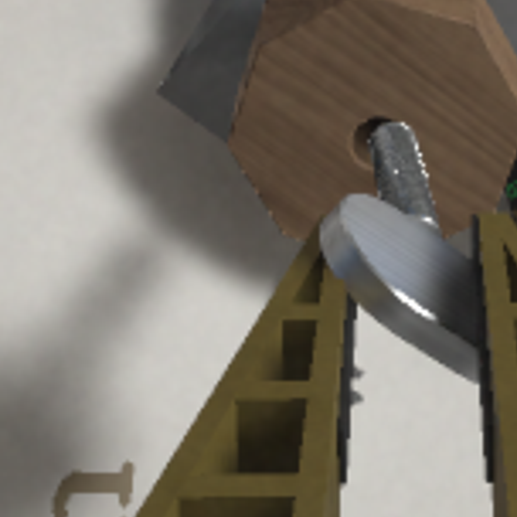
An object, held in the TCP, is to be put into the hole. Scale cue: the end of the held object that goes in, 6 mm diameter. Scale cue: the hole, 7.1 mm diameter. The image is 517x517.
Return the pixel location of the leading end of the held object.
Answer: (392, 142)
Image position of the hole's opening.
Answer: (379, 144)
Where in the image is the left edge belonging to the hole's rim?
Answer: (351, 144)
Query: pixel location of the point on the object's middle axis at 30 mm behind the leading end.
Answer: (426, 290)
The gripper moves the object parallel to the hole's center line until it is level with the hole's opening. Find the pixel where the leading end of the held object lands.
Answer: (392, 110)
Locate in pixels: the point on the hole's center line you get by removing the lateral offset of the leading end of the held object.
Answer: (379, 177)
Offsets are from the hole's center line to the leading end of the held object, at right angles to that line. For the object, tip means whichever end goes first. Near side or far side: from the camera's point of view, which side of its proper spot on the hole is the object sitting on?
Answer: Near side
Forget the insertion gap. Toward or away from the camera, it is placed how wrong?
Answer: Too much toward the camera
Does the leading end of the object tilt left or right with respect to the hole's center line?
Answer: Left
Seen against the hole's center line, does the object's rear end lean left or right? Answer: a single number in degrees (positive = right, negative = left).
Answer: 6
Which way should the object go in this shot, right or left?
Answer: It should go left.
